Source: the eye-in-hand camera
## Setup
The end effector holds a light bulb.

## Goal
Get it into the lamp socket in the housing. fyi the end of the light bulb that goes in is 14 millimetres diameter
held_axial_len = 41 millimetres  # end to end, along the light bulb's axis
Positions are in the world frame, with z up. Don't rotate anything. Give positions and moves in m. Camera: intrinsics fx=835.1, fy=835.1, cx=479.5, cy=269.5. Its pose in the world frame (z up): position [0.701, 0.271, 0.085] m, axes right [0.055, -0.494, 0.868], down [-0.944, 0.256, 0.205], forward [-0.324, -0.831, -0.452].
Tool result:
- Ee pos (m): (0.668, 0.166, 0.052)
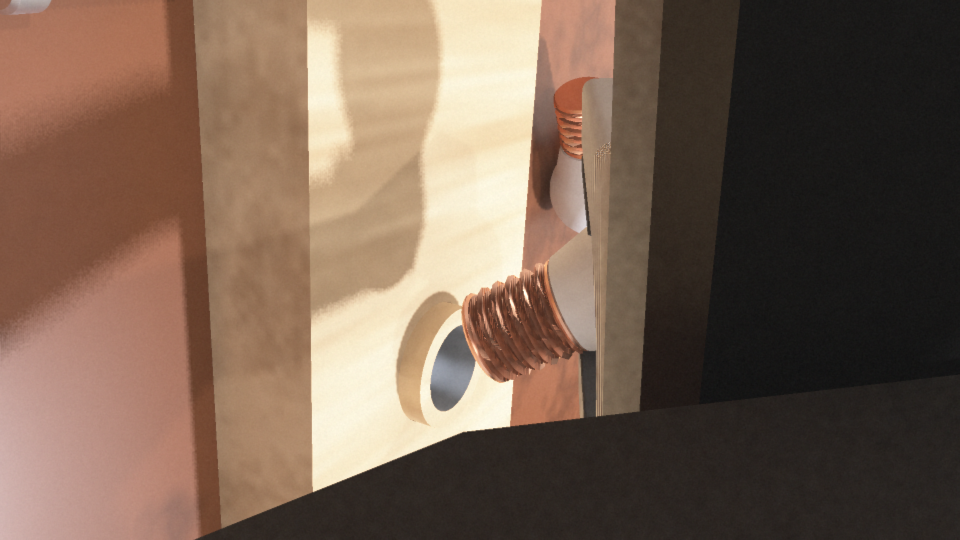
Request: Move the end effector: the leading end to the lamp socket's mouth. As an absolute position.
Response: (0.656, 0.155, 0.041)
